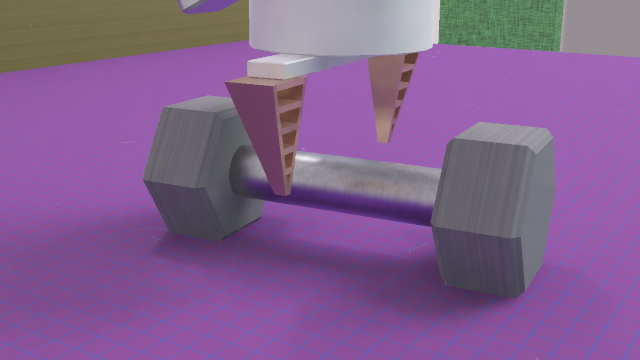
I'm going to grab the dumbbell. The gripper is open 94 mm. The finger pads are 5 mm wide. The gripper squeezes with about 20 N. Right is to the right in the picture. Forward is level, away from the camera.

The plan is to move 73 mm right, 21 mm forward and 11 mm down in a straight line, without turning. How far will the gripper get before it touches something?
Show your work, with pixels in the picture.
Path of the gripper's tip: [339, 164] to [498, 177]
Height above the table: 38 mm to 27 mm
After 55 mm, a finger hits the dumbbell at [412, 201].
Answer: About 55 mm
